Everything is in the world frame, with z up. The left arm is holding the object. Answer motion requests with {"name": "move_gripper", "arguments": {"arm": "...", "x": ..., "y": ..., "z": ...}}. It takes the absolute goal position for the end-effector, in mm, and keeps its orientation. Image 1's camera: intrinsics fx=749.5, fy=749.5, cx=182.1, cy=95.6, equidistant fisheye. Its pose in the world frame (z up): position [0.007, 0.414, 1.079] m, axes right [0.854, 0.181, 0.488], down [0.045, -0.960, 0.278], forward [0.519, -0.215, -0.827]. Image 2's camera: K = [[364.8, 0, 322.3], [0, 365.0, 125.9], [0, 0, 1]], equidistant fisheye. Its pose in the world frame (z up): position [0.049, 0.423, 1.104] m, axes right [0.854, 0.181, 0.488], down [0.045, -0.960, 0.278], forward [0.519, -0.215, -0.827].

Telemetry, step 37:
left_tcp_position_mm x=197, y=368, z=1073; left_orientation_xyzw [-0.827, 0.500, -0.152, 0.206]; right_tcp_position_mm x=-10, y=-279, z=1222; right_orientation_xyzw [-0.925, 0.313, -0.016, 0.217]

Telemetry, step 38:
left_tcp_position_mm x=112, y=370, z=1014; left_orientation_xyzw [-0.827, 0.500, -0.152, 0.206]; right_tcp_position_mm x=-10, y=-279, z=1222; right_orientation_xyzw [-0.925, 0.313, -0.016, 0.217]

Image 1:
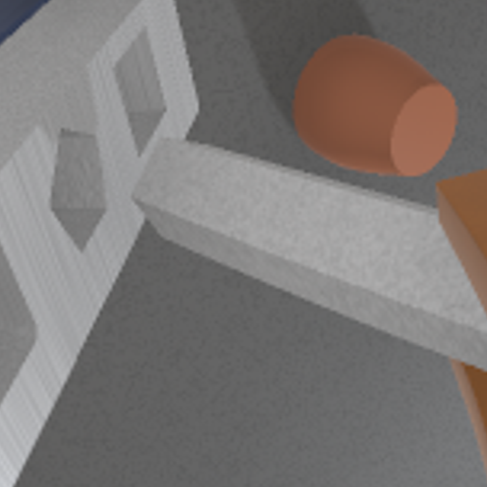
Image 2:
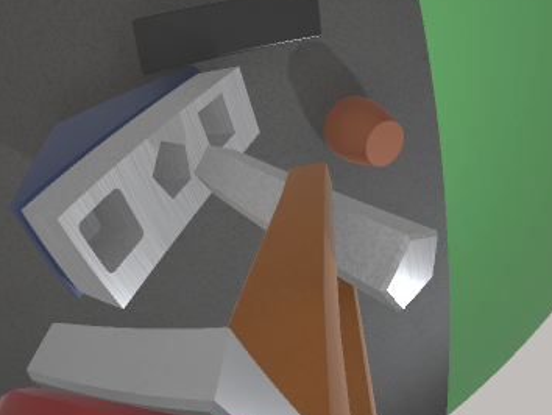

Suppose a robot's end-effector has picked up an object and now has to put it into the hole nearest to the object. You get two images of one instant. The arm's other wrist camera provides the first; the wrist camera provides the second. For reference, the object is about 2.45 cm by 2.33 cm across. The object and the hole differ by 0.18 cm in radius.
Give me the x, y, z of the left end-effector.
x=112, y=370, z=1014

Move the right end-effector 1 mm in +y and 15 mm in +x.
{"name": "move_gripper", "arguments": {"arm": "right", "x": 5, "y": -278, "z": 1222}}

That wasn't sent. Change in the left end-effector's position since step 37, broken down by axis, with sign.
x=-85, y=2, z=-59
